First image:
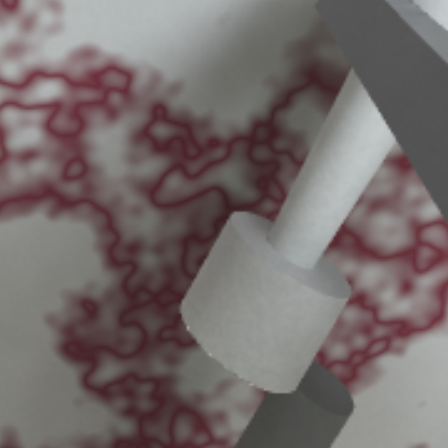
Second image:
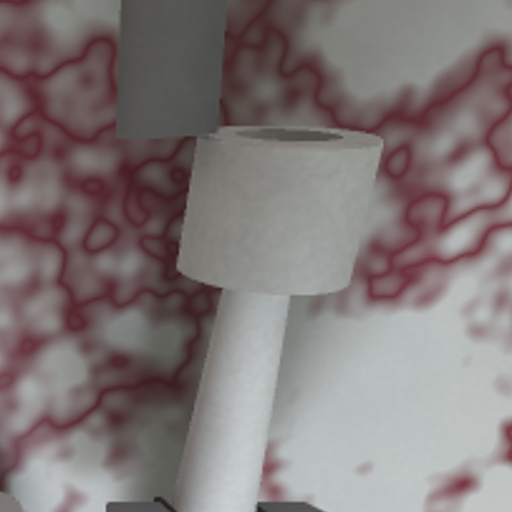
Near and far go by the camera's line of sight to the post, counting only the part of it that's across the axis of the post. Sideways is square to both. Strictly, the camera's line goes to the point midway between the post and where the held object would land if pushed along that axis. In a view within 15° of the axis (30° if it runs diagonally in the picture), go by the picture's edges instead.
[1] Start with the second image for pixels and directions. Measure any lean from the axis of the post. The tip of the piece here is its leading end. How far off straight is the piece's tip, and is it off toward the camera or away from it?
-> 3°, toward the camera
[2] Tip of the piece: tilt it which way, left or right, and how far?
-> 5° to the left
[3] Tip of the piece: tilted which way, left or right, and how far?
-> 5° to the right
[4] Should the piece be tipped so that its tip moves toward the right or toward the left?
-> Its tip should move toward the left.
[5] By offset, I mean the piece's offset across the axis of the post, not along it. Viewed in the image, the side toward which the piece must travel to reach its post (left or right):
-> Left
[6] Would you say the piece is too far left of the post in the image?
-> No
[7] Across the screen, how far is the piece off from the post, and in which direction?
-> 11 mm to the right
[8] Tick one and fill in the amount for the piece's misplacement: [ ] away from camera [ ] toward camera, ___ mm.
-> Away from camera, 6 mm
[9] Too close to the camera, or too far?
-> Too far.
